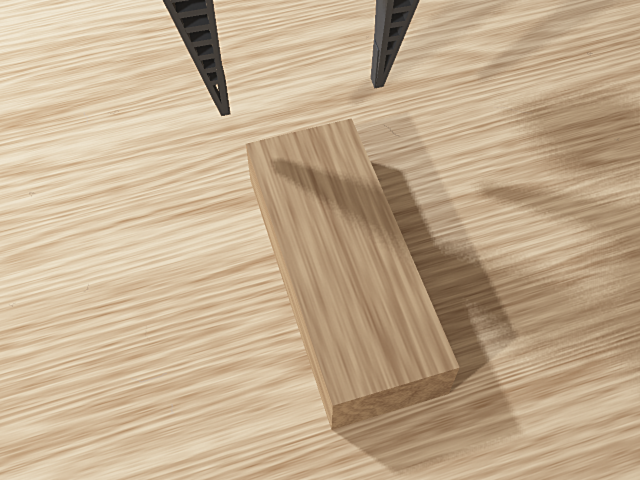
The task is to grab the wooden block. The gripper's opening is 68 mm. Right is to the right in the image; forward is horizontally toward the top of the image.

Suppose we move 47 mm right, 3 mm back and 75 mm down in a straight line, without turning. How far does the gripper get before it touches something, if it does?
About 34 mm
